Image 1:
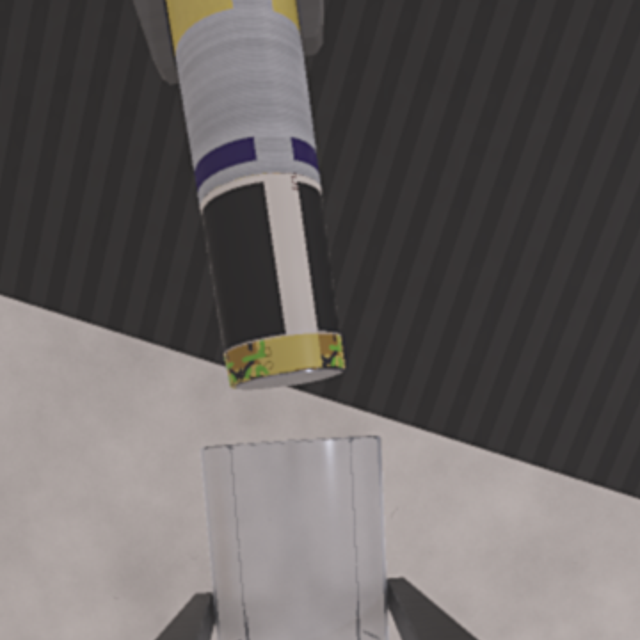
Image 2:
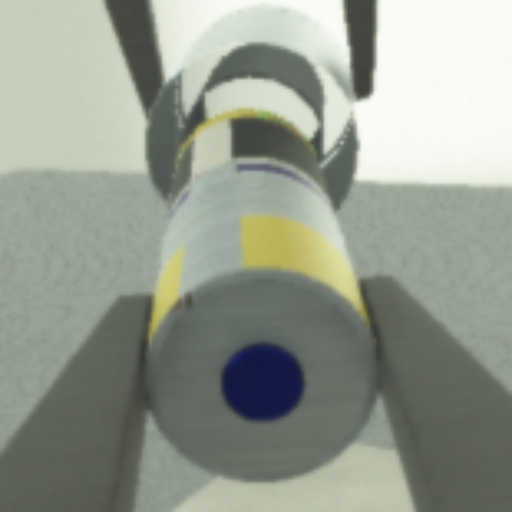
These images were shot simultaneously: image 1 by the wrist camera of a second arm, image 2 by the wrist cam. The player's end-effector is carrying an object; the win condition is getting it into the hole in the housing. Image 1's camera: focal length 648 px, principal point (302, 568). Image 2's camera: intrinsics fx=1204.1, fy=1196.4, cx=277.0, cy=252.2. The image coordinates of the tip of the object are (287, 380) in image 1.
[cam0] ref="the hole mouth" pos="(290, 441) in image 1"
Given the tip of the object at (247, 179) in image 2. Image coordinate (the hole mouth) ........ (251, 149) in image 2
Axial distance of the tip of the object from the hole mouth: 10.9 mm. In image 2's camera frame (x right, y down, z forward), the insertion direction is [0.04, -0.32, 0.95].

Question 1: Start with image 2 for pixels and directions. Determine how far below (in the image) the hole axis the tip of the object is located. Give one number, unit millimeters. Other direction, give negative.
1.8
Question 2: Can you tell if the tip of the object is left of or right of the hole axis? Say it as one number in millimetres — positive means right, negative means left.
0.1
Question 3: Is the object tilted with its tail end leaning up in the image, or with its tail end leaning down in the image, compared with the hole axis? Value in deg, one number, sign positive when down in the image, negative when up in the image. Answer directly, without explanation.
0
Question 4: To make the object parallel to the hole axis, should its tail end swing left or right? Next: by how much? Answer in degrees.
5 deg left
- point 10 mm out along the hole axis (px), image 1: (286, 384)
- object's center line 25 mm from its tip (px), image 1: (265, 233)
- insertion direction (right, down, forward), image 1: [0.06, 0.98, 0.18]
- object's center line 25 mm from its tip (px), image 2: (251, 230)
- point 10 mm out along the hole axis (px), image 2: (247, 166)
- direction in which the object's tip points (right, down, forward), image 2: [-0.04, -0.31, 0.95]
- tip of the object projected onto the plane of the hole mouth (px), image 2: (252, 161)
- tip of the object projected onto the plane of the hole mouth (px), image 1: (291, 441)
